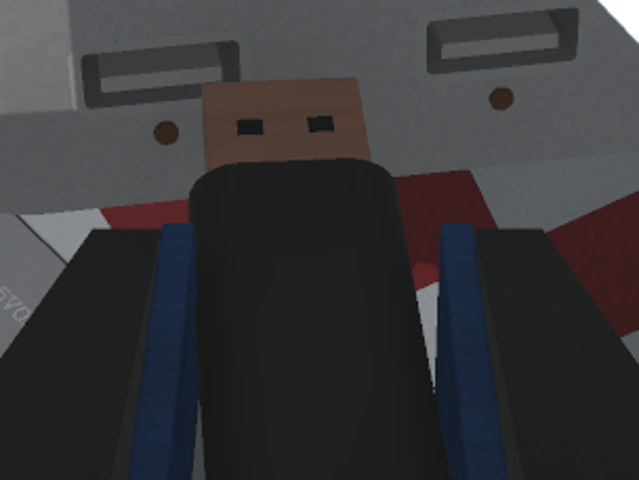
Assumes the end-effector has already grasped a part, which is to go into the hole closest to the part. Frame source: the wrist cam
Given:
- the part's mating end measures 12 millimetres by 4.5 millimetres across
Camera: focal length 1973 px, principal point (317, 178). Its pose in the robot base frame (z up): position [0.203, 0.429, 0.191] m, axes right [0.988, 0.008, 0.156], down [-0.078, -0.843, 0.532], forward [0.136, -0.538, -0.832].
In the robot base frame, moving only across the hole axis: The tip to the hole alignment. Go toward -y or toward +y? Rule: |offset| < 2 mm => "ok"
ok
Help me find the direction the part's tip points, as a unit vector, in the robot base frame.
[0.06, 0.15, -0.99]
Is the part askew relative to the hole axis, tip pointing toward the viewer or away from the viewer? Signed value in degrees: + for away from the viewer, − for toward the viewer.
-8
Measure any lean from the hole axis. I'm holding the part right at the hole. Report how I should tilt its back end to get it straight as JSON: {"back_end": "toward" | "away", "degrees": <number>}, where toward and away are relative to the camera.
{"back_end": "toward", "degrees": 8}
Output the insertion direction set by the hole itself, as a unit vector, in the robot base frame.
[0.00, 0.00, -1.00]
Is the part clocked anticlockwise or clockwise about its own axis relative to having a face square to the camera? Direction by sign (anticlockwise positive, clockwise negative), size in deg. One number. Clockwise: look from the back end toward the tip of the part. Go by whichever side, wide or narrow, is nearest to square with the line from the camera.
-6
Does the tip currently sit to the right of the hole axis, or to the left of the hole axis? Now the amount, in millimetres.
Right, 8.4 mm
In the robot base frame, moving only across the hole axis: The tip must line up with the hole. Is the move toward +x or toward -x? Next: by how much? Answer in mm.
-x, 8.6 mm
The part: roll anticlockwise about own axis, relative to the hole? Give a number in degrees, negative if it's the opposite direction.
-2
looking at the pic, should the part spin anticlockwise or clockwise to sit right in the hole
anticlockwise
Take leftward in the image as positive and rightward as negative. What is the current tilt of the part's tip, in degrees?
-5°
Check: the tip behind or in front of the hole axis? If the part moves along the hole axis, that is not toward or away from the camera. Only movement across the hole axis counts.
Behind
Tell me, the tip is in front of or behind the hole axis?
Behind
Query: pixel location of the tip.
(279, 100)
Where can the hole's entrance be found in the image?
(161, 74)
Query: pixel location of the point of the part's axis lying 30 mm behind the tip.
(314, 387)
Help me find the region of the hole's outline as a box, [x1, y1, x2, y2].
[79, 39, 241, 109]
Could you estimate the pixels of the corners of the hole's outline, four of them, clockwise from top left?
(79, 54), (238, 39), (241, 93), (85, 109)
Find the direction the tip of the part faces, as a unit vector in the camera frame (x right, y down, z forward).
[-0.09, -0.66, 0.75]
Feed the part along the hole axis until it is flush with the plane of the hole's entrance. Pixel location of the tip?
(270, 71)
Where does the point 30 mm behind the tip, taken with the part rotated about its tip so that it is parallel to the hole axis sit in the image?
(344, 333)
